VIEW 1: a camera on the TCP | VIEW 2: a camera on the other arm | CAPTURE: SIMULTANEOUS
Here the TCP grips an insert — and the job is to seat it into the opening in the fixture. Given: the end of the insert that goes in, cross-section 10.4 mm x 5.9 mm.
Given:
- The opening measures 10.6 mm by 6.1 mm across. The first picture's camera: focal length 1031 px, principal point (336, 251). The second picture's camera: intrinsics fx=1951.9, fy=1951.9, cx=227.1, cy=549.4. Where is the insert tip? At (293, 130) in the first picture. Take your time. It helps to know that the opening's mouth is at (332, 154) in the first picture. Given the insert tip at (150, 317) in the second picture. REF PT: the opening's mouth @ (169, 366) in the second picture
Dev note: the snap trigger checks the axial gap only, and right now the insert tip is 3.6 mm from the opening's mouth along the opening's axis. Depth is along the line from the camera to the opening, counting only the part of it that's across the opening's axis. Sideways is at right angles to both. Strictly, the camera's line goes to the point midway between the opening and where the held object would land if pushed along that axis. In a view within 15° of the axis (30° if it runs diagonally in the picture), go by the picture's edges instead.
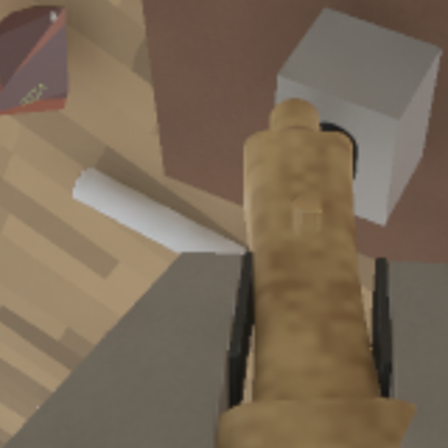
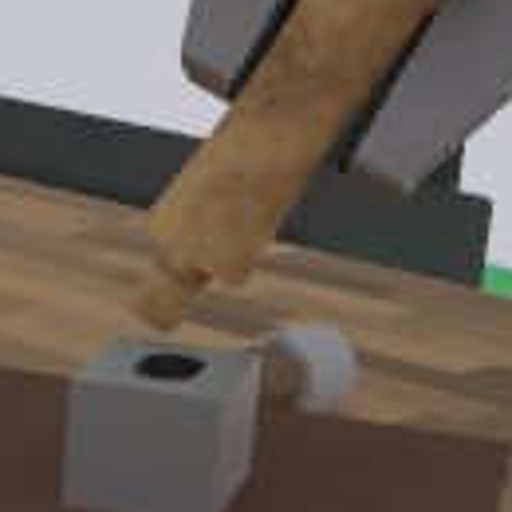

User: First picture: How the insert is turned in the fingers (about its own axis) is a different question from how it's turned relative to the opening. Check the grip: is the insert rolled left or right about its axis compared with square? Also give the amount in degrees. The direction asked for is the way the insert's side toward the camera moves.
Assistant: right, 1°
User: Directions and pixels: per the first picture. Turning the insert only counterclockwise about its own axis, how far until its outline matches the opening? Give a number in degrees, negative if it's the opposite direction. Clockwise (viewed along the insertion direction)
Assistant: -1
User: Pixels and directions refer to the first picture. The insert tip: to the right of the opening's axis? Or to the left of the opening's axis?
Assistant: left
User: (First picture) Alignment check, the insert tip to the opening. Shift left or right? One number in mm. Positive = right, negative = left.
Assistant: 5.7
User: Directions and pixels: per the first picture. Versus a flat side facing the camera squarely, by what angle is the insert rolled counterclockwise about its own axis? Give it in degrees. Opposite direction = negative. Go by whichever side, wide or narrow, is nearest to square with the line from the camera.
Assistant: -5
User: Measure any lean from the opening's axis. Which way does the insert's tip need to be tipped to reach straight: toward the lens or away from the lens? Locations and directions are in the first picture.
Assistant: Toward the lens, by 19°.
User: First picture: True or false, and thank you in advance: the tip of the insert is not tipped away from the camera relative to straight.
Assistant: False
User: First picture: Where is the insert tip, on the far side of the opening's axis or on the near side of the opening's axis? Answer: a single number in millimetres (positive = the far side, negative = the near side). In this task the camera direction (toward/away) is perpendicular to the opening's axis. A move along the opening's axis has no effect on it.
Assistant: -4.3
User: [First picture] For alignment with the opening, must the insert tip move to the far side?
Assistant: yes
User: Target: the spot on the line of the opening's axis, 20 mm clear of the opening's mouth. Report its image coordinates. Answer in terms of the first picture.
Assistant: (261, 269)
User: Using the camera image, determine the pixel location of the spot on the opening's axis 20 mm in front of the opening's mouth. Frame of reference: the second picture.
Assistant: (185, 181)
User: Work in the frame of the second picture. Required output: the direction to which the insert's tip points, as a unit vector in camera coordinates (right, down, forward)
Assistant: [-0.57, 0.79, 0.23]
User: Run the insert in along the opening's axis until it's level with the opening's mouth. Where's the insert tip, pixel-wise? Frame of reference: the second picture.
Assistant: (147, 349)
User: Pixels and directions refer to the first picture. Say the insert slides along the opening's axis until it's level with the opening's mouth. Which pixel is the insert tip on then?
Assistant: (306, 111)
